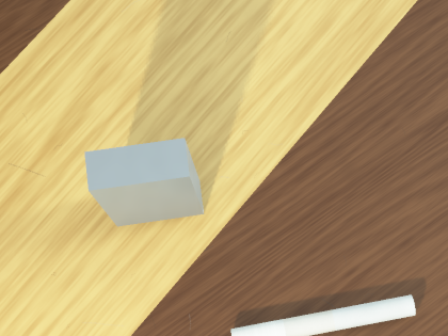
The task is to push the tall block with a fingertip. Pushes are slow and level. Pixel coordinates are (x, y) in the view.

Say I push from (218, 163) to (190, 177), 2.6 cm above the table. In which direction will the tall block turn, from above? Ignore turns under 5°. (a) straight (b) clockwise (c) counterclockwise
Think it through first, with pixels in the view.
In the view, it goes mostly left.
The center of mass is at (148, 185). Projected to the push's height, it's at (154, 195).
The push's line passes through the center of mass.
Pushing left, through the center of mass, slides it with almost no turn.
Answer: a
